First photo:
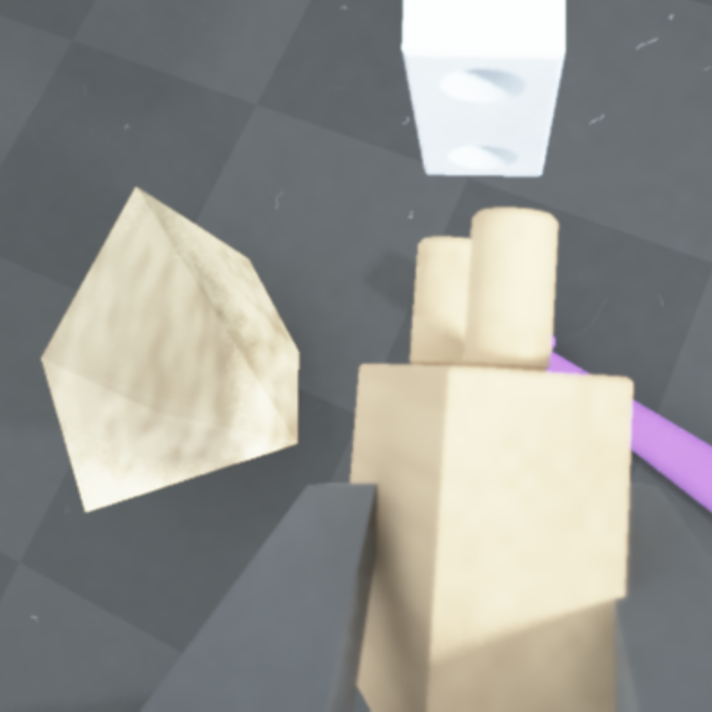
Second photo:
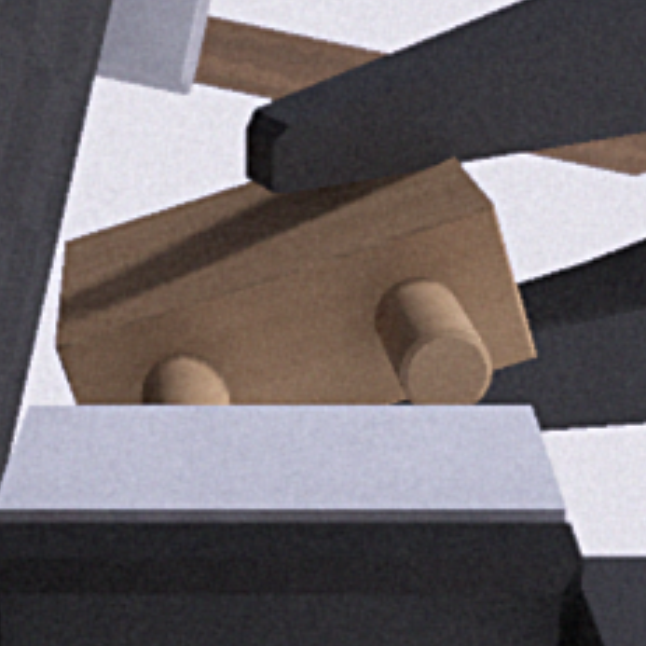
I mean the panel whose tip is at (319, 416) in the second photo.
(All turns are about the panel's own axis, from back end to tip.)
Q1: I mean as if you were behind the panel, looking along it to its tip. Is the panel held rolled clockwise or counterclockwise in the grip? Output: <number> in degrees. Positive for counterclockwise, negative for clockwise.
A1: -17

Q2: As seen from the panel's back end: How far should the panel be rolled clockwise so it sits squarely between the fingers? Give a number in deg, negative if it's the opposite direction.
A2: -17
